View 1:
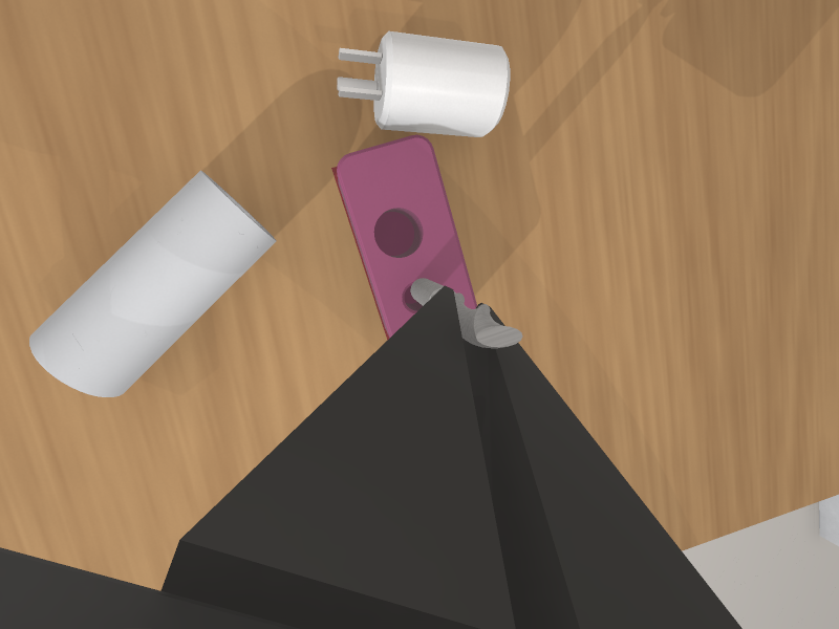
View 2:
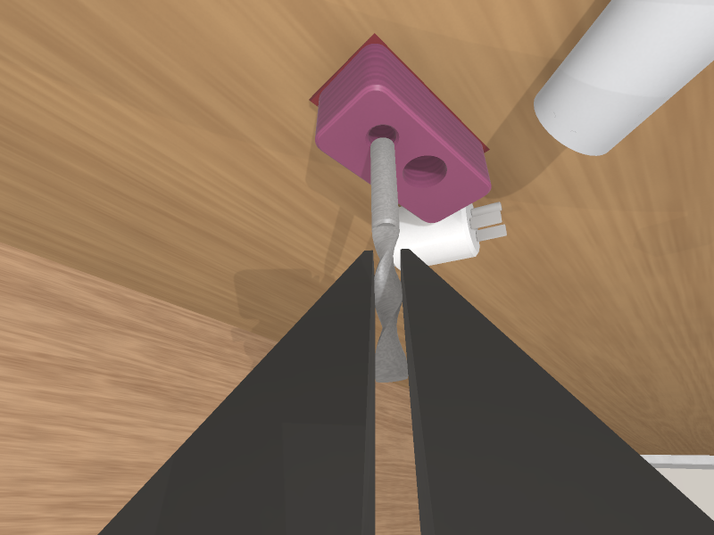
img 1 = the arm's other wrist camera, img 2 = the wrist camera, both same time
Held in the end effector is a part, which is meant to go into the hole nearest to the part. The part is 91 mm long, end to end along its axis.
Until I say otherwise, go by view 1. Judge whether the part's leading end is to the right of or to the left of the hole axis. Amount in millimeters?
right, 1.5 mm

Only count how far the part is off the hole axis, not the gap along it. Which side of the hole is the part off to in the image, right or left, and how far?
Right, 1.5 mm

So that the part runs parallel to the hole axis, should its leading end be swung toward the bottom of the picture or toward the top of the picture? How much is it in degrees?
0 deg

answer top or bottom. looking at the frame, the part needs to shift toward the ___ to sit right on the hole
bottom

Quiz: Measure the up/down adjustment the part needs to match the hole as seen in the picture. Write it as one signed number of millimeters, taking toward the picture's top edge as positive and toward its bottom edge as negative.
-2.9 mm

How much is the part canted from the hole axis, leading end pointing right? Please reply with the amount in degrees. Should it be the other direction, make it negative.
0
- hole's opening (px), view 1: x=418, y=297
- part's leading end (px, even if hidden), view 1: x=422, y=289
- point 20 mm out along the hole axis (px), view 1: x=427, y=304
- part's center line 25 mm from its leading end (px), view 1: x=434, y=297
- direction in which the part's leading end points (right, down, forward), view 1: [-0.16, -0.15, 0.98]
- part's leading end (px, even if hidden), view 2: x=382, y=145
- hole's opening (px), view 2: x=382, y=138
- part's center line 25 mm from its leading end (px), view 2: x=384, y=193
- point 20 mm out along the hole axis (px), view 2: x=383, y=176
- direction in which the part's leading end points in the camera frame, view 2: [0.01, -0.85, 0.52]
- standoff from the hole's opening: 0.2 mm
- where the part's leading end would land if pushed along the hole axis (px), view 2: x=382, y=145
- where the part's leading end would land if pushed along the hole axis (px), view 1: x=422, y=289

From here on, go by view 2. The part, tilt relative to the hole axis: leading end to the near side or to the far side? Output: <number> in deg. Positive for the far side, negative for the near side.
0

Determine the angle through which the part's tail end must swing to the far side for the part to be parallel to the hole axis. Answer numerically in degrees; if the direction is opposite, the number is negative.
0

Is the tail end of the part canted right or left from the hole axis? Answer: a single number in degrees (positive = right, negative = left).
0

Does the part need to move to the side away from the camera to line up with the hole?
No

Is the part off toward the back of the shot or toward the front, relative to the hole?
Toward the back
